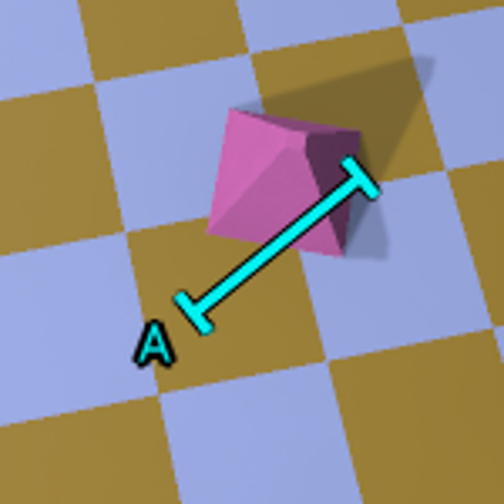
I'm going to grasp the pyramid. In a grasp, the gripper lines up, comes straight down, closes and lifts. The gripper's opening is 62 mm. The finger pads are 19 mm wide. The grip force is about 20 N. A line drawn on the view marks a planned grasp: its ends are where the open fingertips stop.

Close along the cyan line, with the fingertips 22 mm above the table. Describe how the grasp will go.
A finger catches its edge, and pushes it aside.
